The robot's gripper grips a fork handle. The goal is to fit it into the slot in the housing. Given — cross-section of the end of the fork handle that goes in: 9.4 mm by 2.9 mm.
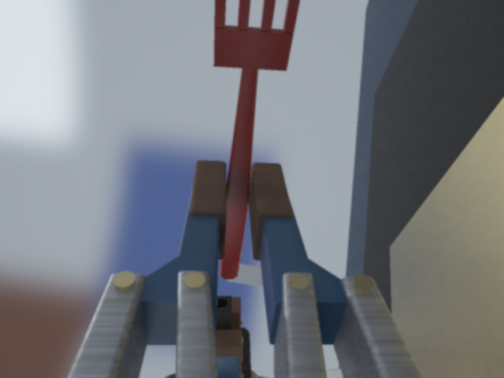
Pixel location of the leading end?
(228,277)

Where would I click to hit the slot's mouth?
(216,303)

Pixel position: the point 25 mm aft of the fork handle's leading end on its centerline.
(231,254)

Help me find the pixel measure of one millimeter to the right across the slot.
2.0

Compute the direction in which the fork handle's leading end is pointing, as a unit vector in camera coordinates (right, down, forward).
[-0.09, 0.62, 0.78]

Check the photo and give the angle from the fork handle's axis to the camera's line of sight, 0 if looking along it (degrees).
25.1

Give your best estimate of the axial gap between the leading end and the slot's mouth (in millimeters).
11.3

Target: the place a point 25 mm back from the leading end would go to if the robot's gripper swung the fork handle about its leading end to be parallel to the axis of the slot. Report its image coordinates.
(228,250)

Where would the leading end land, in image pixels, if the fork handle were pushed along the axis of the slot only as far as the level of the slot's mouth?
(228,288)

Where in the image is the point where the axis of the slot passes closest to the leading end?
(215,292)

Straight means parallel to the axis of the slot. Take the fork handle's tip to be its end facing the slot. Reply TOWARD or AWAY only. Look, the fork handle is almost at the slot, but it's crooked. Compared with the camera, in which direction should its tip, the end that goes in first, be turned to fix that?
TOWARD

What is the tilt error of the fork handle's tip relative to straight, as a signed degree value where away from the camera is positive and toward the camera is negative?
+4.9°

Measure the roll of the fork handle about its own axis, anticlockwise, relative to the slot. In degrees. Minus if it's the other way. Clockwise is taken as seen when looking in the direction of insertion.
0.0

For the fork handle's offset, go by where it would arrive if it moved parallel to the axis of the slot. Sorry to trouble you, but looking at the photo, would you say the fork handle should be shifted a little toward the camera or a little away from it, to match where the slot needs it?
toward

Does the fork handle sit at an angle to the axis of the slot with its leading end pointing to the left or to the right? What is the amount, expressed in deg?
2.9° left

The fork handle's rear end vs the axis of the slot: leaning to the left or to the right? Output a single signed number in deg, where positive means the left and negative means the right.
-2.9

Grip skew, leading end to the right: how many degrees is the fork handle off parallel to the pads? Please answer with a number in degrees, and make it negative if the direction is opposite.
0.0

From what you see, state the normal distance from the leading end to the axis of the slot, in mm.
10.2
